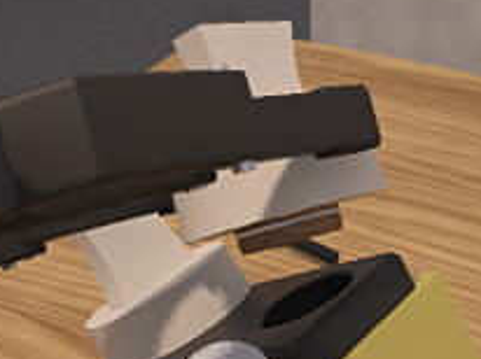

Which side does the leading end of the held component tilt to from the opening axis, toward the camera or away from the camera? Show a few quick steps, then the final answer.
If it were straight, the held component would be seen about 79° from end-on
It's seen about 89° from end-on
Its back end leans 89 - 79 = 10° away from the camera, so its leading end points toward the camera
Answer: toward
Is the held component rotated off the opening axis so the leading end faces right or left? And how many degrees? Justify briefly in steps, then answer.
Leading end at (292, 242)
50 mm back along its center line: (244, 70)
If it were straight, that would be at (203, 83)
The difference has a component of 43.3 px right
At about 3.73 px/mm, that's 43.3 / 3.73 = 11.6 mm
Its back end leans asin(11.6 / 50) = 13° that way, so its leading end points left
Answer: left, 13°
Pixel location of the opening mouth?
(305, 298)
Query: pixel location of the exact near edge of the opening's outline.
(311, 310)
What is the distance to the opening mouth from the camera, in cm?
24.4 cm
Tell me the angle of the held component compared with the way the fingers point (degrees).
90°
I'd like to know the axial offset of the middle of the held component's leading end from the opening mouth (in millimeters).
17.6 mm
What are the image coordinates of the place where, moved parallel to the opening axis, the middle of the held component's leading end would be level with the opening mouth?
(322, 296)
